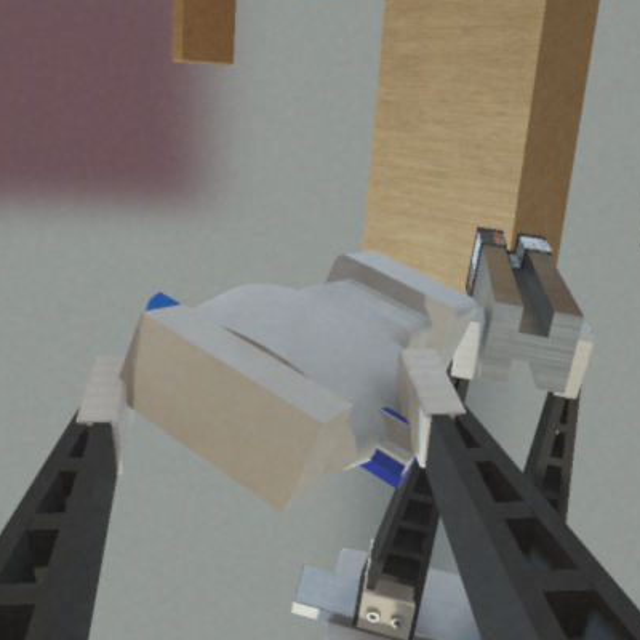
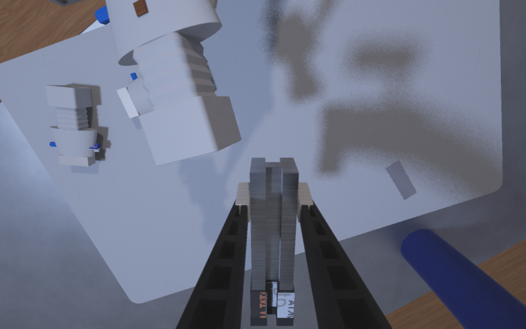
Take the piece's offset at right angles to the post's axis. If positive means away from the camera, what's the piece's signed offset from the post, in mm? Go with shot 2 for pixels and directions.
+5 mm

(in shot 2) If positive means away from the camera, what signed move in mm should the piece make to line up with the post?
-5 mm

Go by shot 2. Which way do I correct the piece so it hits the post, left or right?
right

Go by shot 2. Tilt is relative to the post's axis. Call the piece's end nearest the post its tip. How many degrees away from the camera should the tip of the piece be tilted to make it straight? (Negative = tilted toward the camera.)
11°

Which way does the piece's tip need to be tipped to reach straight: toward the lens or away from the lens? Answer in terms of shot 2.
Away from the lens, by 11°.

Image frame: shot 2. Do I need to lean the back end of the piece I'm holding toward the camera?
Yes.

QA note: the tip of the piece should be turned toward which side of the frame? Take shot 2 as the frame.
Left

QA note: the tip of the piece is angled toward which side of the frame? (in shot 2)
Right

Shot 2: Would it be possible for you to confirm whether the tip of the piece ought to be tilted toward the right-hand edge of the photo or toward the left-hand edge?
It ought to be tilted toward the left-hand edge.
